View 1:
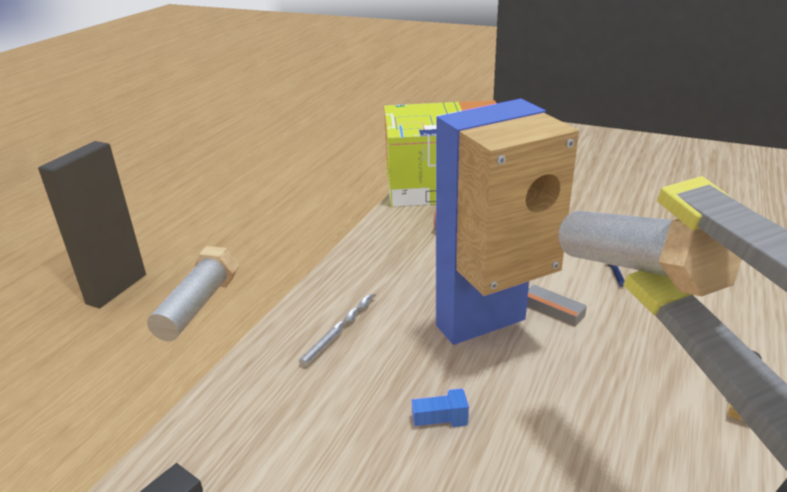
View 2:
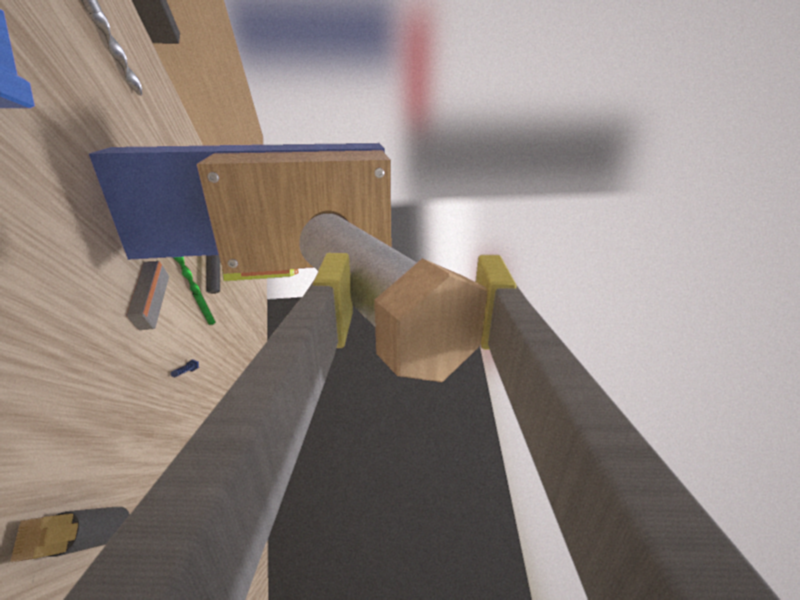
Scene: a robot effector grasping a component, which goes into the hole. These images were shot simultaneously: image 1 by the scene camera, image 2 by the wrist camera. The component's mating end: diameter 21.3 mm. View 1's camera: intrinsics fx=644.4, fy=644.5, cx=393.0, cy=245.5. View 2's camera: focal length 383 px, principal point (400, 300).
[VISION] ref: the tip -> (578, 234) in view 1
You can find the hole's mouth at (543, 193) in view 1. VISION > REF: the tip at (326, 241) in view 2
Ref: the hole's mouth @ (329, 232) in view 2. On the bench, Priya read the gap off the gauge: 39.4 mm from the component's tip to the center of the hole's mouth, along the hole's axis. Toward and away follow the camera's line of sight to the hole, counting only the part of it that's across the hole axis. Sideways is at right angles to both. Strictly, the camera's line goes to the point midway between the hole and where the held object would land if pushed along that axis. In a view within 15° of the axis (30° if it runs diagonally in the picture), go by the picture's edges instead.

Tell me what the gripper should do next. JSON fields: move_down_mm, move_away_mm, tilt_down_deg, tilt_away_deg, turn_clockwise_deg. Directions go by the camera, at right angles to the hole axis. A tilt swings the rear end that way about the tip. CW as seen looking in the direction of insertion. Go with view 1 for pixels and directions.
{"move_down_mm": -6.7, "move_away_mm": 7.4, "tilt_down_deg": 16, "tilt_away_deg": 15, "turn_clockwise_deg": 0}
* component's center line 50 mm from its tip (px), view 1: (661, 246)
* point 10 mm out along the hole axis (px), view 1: (555, 201)
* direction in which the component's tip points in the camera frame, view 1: [-0.37, -0.11, 0.92]
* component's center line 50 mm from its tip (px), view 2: (392, 291)
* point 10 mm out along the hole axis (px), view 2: (329, 239)
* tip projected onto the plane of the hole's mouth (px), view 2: (326, 212)
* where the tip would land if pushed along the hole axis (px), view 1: (526, 199)
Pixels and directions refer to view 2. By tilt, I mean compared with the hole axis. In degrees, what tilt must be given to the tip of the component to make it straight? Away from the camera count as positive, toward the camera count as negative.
-3°
